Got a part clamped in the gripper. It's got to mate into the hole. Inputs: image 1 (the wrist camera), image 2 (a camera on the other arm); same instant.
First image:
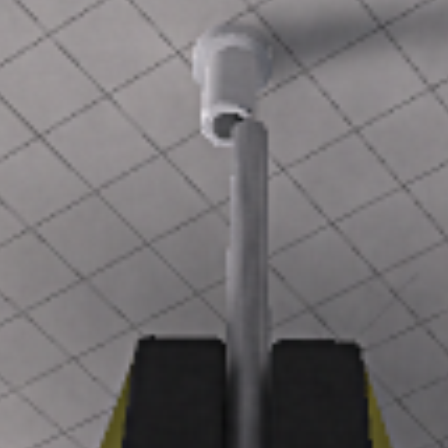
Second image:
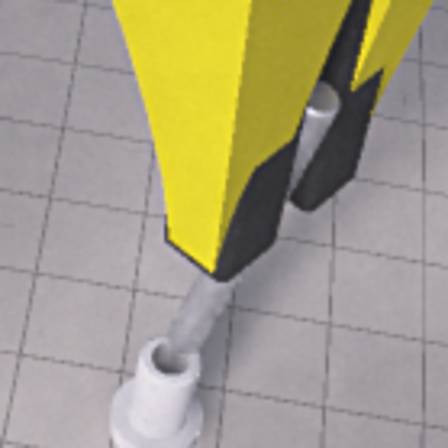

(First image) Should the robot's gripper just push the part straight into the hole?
Not yet. Swing the part's back end 9° toward the viewer, pivoting on its leading end. Shift the part 2.6 mm to the left and 0.6 mm away from the viewer. Then slide it straight in.
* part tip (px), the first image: (249, 128)
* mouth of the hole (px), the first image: (229, 126)
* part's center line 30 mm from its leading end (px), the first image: (247, 382)
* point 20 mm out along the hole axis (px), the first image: (222, 258)
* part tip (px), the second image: (184, 339)
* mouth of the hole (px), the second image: (171, 358)
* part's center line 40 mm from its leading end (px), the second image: (296, 138)
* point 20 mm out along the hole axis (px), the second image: (197, 250)
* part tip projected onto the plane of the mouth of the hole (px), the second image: (183, 343)
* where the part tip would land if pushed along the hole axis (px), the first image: (250, 124)

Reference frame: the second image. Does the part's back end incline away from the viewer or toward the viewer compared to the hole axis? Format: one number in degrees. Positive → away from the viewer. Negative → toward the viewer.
-4

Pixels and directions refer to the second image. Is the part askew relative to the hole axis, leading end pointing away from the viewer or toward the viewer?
away
